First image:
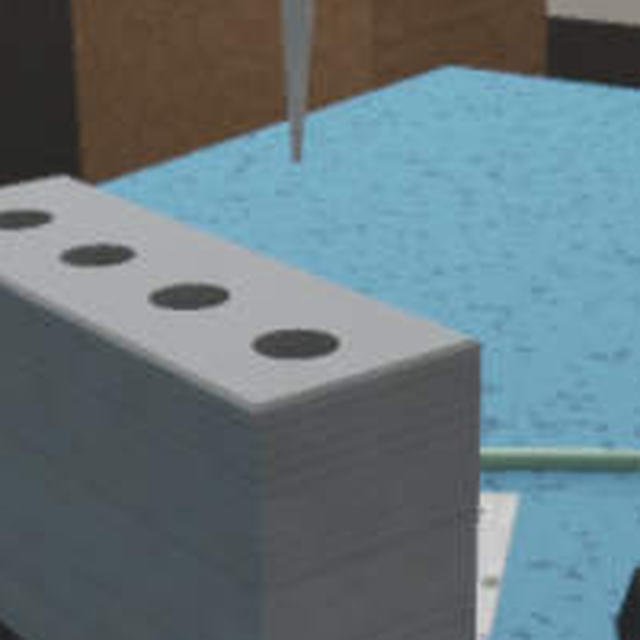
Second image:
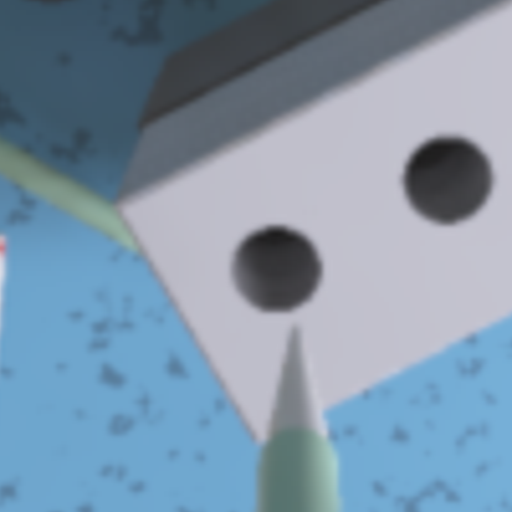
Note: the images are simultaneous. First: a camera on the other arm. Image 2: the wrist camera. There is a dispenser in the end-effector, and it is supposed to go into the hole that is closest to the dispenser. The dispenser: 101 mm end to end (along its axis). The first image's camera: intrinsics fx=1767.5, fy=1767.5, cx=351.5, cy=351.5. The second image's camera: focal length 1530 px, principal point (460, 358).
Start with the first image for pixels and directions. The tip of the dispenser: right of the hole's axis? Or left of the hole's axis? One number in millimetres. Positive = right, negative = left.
0
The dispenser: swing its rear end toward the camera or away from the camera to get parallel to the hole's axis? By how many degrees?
1° away
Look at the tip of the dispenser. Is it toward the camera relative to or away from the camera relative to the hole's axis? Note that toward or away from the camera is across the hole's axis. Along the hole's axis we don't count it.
Away
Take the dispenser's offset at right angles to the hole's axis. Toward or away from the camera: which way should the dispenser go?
Toward the camera
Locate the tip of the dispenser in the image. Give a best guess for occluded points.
(296, 161)
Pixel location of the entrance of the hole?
(295, 344)
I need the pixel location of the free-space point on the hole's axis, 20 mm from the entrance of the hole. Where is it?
(292, 183)
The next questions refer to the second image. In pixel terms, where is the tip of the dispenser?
(296, 330)
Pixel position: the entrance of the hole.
(276, 269)
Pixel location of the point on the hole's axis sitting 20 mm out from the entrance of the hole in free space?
(279, 317)
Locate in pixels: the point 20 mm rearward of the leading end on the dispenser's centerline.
(296, 397)
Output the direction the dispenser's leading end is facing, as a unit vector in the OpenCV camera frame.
[-0.10, -0.33, 0.94]
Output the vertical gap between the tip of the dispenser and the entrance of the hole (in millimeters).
22
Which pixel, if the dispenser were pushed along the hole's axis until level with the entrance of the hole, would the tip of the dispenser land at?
(291, 275)
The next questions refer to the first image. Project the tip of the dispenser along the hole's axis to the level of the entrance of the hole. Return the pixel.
(299, 338)
